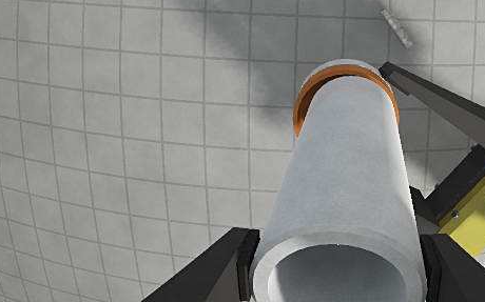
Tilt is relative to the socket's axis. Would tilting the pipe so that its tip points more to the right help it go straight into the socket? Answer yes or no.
no

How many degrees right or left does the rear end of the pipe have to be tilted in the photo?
2° right.

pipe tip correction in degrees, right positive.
-2

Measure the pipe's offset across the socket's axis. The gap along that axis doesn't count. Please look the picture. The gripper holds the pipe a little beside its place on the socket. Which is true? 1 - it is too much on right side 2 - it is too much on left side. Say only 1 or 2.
1

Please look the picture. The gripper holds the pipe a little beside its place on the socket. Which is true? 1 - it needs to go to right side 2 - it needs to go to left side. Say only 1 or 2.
2

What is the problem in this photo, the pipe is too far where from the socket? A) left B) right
B

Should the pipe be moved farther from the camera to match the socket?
Yes
